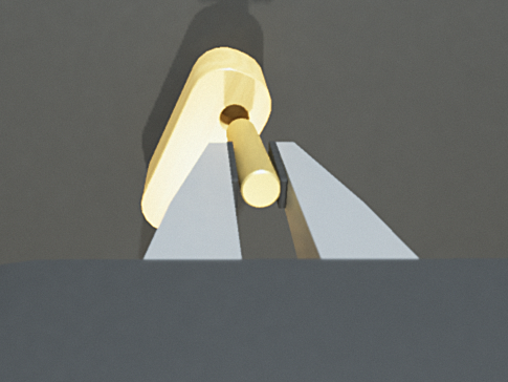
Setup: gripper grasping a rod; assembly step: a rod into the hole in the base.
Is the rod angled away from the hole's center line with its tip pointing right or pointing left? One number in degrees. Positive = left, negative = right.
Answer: 3
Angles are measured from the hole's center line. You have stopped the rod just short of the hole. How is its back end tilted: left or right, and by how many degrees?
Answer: Right, 3°
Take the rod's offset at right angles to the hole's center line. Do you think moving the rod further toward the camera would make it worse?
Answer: No
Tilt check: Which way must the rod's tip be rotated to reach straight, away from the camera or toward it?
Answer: The tip must be rotated 6° toward the camera.
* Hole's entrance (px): (234, 118)
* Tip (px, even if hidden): (241, 132)
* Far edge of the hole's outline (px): (236, 132)
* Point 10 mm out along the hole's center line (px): (235, 130)
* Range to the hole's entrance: 18.2 cm
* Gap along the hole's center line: 9.6 mm
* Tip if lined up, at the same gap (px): (235, 130)
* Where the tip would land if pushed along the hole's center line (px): (239, 121)
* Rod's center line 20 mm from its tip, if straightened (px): (245, 161)
